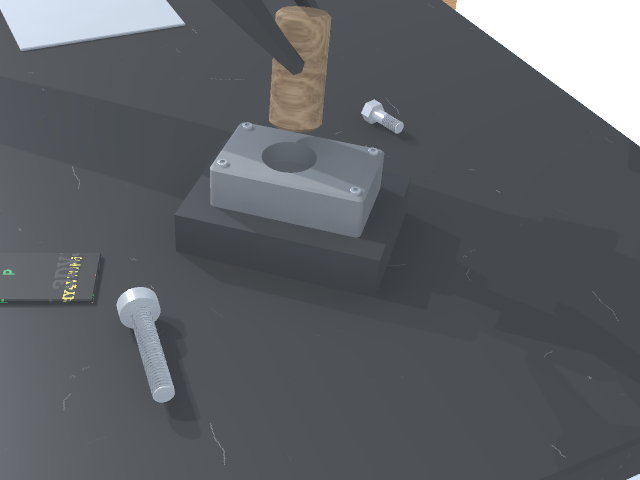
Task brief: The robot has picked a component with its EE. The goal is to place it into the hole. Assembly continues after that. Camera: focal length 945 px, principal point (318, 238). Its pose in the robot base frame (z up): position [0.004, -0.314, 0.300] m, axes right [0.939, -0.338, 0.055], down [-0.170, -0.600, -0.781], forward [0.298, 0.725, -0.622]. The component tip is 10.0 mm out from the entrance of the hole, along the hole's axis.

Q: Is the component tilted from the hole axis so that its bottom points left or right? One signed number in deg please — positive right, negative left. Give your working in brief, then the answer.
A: Bottom at (295, 124)
50 mm back along its center line: (302, 27)
If it were straight, that would be at (299, 35)
The difference has a component of 3.1 px right
At about 2.06 px/mm, that's 3.1 / 2.06 = 1.5 mm
Its top leans asin(1.5 / 50) = 2° that way, so its bottom points left
Answer: -2
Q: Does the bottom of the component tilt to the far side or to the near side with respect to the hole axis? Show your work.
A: If it were straight, the component would be seen about 58° from end-on
It's seen about 72° from end-on
Its top leans 72 - 58 = 14° to the far side, so its bottom points to the near side
Answer: Near side
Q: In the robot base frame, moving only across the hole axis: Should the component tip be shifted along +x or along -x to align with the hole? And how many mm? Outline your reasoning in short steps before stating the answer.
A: Move right ≈ -2.2 mm, along [0.94, -0.34, 0.00]
Move to the far side ≈ -14.9 mm, along [0.34, 0.94, 0.00]
x: -2.2 × 0.94 + -14.9 × 0.34 = -7.1 mm
Answer: -x, 7.1 mm
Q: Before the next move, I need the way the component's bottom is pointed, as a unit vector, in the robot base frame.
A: [-0.11, -0.21, -0.97]
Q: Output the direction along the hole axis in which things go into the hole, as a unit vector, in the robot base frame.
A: [0.00, 0.00, -1.00]
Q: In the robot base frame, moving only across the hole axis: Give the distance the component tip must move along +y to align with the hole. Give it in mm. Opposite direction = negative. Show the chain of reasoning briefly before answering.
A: Move right ≈ -2.2 mm, along [0.94, -0.34, 0.00]
Move to the far side ≈ -14.9 mm, along [0.34, 0.94, 0.00]
y: -2.2 × -0.34 + -14.9 × 0.94 = -13.3 mm
Answer: -13.3
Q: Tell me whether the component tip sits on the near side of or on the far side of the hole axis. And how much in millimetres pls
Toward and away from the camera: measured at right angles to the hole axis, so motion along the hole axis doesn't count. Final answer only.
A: Far side, 14.9 mm
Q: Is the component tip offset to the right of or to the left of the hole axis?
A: Right
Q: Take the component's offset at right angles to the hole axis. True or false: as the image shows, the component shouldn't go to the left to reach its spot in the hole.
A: False
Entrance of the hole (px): (289, 157)
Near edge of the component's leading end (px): (294, 132)
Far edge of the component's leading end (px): (295, 117)
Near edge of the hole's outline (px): (288, 172)
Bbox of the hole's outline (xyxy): [261, 141, 316, 172]
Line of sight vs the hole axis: 56 degrees
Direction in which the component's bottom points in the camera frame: [-0.08, 0.90, 0.42]
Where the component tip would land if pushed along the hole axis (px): (294, 141)
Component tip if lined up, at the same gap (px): (290, 140)
